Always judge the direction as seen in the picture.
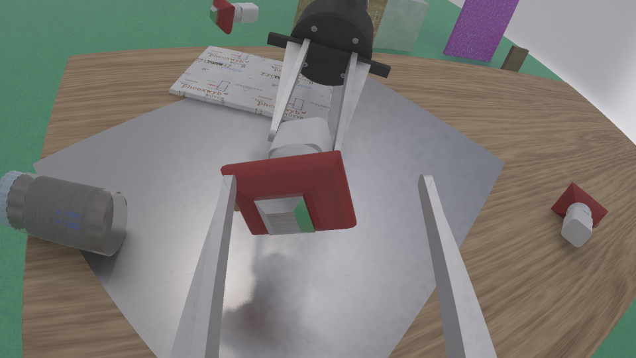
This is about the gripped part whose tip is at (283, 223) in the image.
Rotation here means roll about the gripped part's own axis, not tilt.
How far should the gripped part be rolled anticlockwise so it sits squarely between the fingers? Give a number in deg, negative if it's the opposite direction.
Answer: -28
